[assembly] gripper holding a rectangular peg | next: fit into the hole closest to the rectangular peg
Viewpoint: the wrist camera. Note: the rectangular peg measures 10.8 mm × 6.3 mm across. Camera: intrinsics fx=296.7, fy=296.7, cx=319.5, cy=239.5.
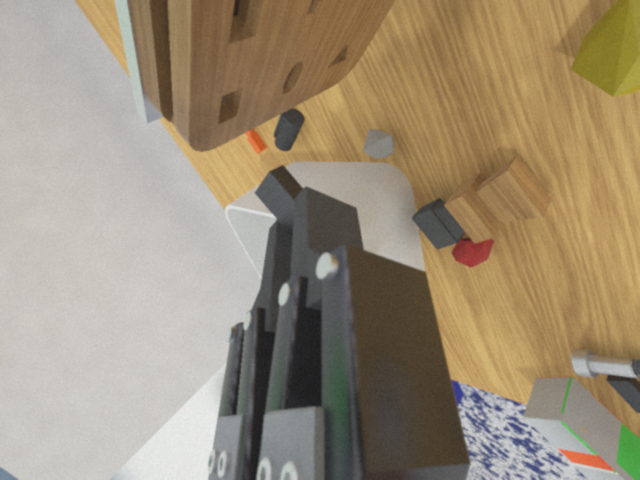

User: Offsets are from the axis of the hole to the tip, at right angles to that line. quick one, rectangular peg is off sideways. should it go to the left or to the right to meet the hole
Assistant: to the right
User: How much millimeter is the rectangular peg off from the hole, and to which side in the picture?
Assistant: 5.8 mm to the left
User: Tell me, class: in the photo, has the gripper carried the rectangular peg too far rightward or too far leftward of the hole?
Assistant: It has carried it too far leftward.
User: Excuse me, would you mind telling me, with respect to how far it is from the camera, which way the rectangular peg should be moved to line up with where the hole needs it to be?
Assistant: Farther from the camera
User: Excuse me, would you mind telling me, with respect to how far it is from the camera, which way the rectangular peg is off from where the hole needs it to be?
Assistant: Too near the camera
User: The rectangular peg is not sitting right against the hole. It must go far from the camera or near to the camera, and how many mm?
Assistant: Far from the camera, by 2.8 mm.
